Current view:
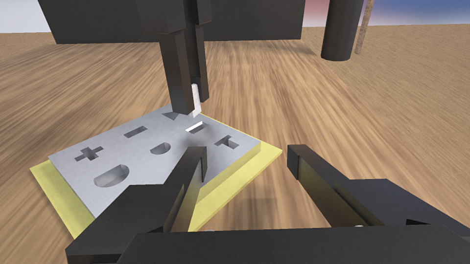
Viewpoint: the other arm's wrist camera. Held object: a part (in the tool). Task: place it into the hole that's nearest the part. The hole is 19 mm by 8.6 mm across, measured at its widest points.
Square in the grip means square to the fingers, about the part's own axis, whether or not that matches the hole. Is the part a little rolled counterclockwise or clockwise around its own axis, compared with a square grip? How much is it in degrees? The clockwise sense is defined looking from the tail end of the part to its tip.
Hard to tell from this view: somewhere between 16.0° clockwise and 15.0° counterclockwise. I'd look again from closer, or from another side.
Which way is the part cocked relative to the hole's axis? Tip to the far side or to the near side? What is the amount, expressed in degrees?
0.6° to the near side
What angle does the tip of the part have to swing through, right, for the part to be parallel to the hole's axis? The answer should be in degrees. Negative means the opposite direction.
-2.0
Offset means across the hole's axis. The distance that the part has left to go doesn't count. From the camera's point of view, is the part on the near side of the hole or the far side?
The far side.
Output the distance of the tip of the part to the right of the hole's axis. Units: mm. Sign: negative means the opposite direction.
-0.1
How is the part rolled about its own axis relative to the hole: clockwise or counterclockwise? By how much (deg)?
Unclear from this view: probably between 4.0° counterclockwise and 35.0° counterclockwise. A closer look or another angle would help.
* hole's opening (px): (197, 127)
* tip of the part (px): (195, 115)
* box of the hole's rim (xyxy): [187, 122, 207, 132]
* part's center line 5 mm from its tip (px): (195, 110)
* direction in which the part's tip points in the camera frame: [0.06, 0.83, 0.56]
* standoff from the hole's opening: 7.8 mm
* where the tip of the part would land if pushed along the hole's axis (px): (196, 121)
